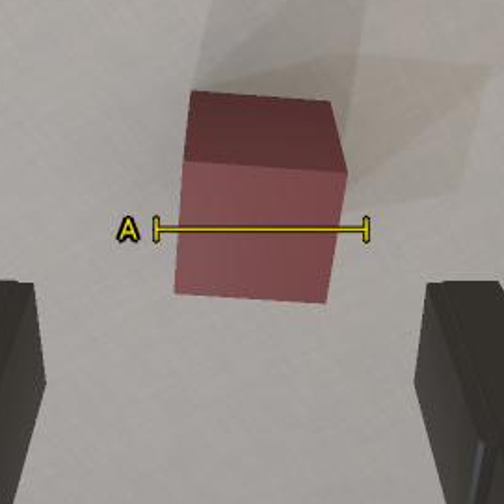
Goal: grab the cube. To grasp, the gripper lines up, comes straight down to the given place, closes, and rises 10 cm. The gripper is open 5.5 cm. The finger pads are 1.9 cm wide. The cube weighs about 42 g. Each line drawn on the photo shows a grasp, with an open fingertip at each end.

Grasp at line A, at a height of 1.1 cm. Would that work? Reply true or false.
true
